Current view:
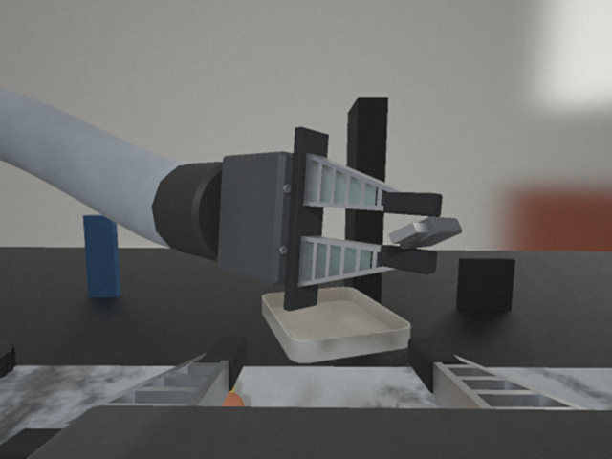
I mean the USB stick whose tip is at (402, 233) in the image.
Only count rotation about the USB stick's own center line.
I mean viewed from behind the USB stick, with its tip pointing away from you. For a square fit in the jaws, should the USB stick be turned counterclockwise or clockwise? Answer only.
Counterclockwise
